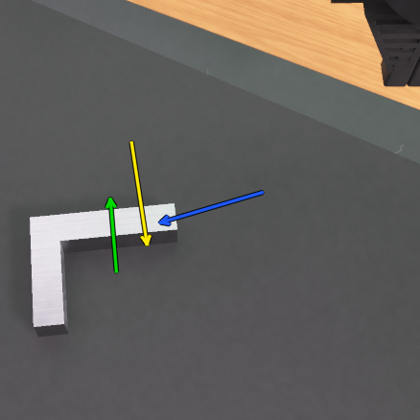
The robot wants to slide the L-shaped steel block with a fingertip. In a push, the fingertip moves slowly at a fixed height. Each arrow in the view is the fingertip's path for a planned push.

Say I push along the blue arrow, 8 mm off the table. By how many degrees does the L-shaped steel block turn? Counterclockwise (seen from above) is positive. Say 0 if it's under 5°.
0
